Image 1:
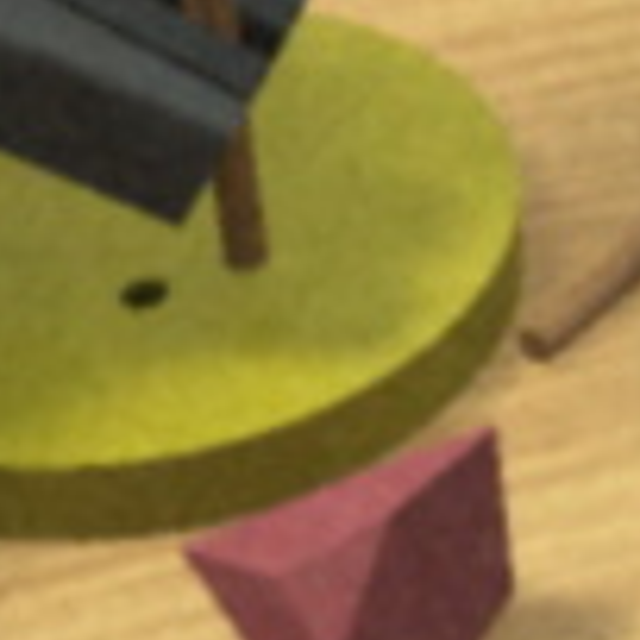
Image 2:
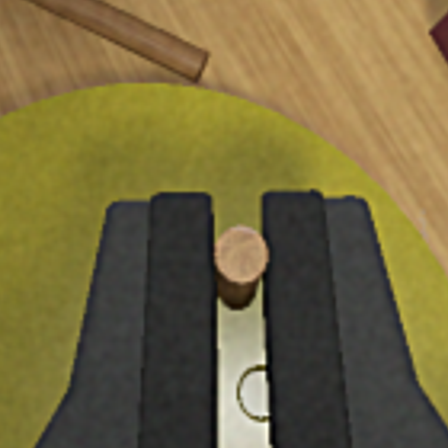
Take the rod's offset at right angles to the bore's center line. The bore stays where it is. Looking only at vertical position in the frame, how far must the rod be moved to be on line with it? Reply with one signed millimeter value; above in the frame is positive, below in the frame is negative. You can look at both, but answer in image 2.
-10.6 mm

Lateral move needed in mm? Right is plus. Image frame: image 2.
2.7 mm

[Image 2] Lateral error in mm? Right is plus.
-2.7 mm

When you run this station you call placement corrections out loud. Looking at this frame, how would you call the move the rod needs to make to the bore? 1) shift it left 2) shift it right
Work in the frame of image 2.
2
